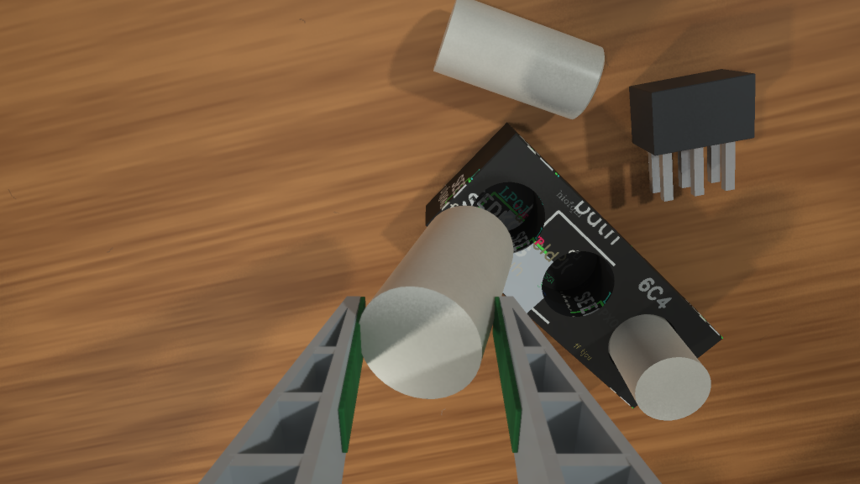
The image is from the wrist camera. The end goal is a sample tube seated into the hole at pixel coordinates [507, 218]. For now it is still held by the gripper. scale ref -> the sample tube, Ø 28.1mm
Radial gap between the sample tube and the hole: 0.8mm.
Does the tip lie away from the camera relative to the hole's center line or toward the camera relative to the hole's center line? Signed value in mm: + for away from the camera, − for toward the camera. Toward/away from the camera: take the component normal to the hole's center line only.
-11.2
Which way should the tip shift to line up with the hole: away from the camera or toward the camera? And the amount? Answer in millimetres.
Away, 11.2 mm
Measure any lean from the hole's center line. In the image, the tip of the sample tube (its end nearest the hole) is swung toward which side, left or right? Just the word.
right
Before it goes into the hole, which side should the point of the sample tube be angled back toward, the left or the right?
It should be angled back toward the left.
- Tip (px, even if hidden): (468, 247)
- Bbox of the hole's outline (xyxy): [469, 182, 544, 253]
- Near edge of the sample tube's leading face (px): (457, 210)
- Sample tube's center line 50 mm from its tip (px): (426, 328)
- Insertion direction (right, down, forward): [0.00, -0.35, 0.94]
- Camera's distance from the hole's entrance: 22.2 cm
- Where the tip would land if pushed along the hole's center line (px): (460, 204)
